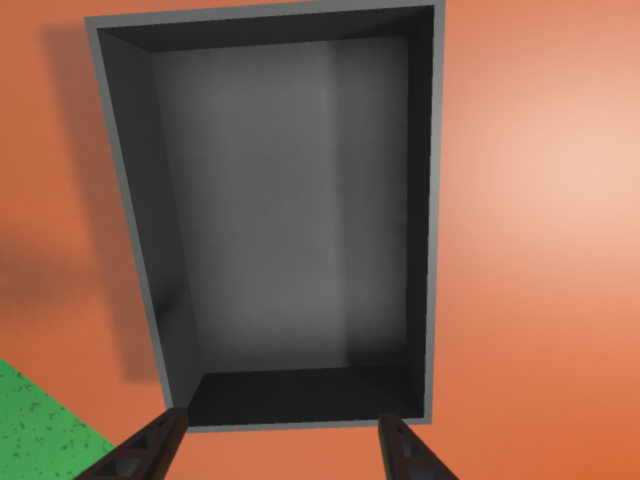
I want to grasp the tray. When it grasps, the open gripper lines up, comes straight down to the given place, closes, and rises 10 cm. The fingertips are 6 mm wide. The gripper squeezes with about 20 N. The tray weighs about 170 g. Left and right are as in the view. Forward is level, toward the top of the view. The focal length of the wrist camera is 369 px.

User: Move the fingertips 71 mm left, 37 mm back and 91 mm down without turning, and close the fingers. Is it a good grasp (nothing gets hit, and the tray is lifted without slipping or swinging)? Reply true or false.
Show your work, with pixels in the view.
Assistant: Open fingertips: (124, 349) and (222, 352)
Their height above the table: 23 mm
Way in: clear.
The fingers overlap it by 23 mm from their tips.
Width at the pads: 3 mm
Once gripped, the pads press on it head-on.
Weight: about 170 g
Center of mass: (290, 232), 90 mm horizontally from the middle of where it's gripped
The pads can hold that.
Answer: true

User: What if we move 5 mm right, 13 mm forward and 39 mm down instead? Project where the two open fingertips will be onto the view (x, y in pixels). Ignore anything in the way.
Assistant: (234, 310) and (377, 313)
